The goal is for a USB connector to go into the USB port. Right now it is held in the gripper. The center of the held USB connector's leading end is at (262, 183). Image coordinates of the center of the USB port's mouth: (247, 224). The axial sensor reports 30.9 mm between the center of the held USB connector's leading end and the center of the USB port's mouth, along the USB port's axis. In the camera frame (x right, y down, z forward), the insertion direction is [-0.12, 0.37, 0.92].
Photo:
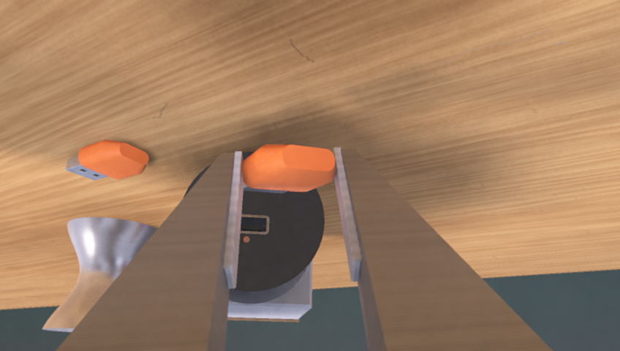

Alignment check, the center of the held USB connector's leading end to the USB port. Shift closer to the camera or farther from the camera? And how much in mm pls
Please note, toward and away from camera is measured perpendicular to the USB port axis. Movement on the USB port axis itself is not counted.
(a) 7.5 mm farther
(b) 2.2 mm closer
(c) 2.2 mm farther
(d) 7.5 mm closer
b

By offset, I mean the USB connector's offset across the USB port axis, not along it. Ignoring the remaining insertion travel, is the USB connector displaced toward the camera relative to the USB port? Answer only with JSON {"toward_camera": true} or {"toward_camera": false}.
{"toward_camera": false}

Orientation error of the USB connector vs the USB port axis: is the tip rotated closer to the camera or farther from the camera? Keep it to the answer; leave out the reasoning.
farther

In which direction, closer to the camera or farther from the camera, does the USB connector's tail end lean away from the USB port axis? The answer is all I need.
closer

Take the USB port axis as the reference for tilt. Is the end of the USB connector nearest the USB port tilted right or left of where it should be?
left

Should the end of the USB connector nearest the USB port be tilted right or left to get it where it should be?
right
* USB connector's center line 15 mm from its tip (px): (283, 172)
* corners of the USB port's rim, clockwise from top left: (229, 216), (267, 218), (266, 232), (227, 230)
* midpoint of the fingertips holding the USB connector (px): (288, 159)
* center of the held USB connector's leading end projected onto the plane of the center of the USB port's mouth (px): (260, 217)
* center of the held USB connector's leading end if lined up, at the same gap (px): (246, 191)
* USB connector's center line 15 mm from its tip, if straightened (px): (263, 160)
